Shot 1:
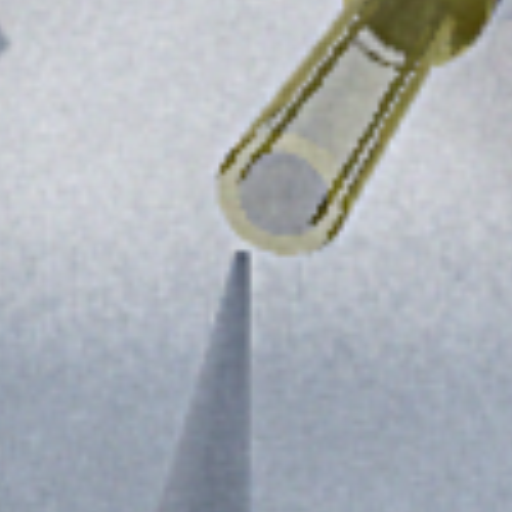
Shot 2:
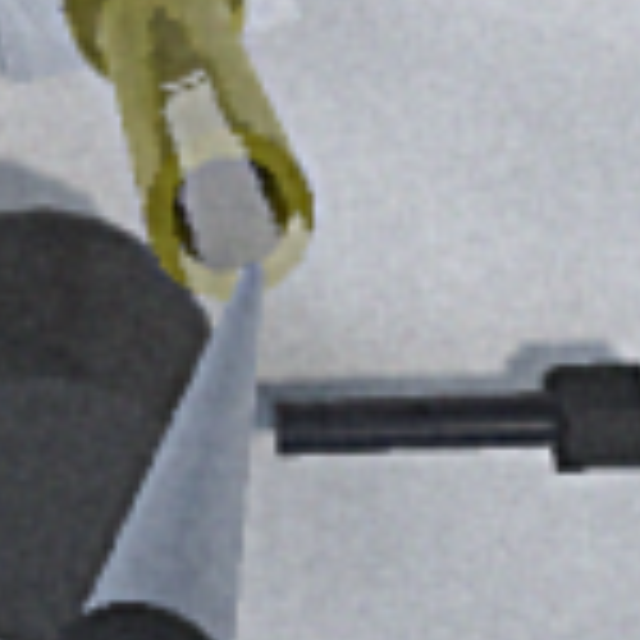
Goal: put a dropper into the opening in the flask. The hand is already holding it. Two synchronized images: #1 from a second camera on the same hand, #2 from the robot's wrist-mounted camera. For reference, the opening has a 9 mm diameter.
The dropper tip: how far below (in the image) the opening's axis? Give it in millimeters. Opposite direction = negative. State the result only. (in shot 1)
0.4
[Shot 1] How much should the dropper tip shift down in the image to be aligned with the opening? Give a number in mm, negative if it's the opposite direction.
-0.4
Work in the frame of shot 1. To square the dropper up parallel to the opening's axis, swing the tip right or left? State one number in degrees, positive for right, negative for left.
13
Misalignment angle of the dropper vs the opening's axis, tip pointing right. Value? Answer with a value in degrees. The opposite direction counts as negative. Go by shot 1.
-13
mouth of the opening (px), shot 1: (282, 194)
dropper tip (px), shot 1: (242, 258)
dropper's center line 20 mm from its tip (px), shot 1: (226, 367)
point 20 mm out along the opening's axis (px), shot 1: (221, 284)
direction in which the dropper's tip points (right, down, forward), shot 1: [-0.16, -0.35, 0.92]
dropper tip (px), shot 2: (253, 273)
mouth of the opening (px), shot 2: (229, 214)
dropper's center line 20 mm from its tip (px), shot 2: (223, 389)
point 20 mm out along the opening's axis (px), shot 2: (264, 314)
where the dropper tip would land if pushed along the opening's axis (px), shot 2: (230, 208)
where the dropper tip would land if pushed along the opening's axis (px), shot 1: (282, 198)
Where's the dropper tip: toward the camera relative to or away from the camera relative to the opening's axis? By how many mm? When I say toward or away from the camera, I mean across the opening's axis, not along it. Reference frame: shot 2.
0.4 mm toward
